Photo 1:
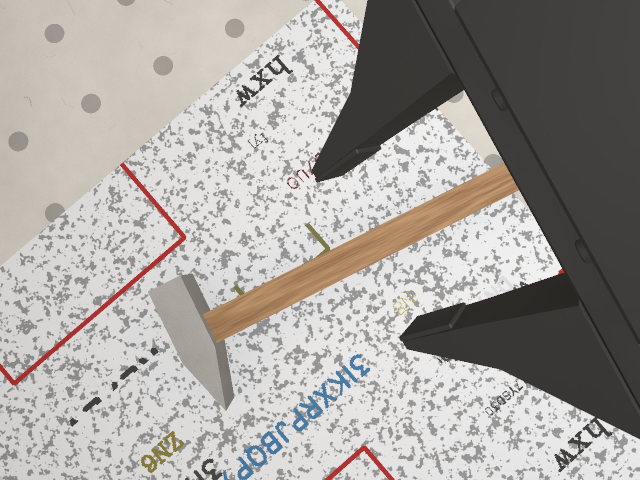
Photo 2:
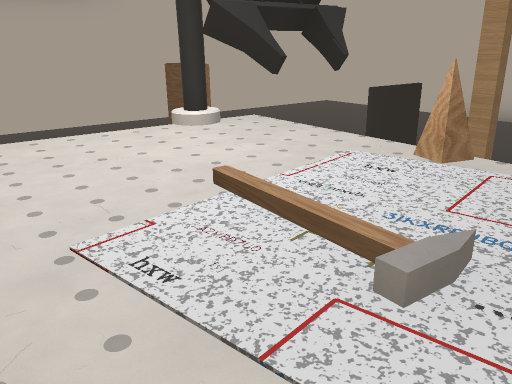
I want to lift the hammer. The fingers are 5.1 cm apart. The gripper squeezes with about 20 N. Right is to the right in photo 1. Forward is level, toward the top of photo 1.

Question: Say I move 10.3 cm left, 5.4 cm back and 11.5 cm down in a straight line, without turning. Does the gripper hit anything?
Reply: Yes.
